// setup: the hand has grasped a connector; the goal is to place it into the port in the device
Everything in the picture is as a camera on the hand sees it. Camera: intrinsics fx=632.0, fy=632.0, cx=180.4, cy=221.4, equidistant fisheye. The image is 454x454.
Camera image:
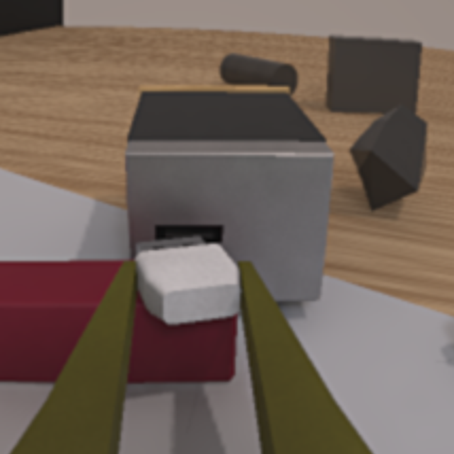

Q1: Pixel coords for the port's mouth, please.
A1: x=189, y=237
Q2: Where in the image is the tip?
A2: x=168, y=248
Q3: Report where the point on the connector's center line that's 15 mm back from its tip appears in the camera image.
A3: x=186, y=277
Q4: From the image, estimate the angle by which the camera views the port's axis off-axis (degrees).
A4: 24
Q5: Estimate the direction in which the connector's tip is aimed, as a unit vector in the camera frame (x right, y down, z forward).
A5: [-0.25, -0.34, 0.91]
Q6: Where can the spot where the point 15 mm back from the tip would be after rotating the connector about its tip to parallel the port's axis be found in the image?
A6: x=167, y=281
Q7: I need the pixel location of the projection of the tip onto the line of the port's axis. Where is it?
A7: x=189, y=257
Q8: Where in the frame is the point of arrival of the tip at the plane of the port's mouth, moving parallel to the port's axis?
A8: x=169, y=229
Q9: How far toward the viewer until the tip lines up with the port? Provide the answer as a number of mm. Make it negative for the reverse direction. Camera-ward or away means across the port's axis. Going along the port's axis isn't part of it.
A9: -2.1
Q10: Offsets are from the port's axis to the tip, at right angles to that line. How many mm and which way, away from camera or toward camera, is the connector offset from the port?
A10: 2.1 mm toward the camera.
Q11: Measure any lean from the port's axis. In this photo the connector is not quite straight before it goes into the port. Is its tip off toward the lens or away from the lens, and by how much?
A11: Away from the lens, 2°
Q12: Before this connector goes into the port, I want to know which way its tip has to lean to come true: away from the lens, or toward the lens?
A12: Toward the lens
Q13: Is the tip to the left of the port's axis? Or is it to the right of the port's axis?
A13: Left
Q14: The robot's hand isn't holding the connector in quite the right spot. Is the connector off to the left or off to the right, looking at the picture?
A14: It's off to the left.
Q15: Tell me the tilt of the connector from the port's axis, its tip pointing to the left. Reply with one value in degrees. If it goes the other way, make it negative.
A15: +15
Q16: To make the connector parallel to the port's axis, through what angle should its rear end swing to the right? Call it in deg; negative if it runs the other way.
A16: -15
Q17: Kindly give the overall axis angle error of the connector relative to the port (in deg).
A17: 15
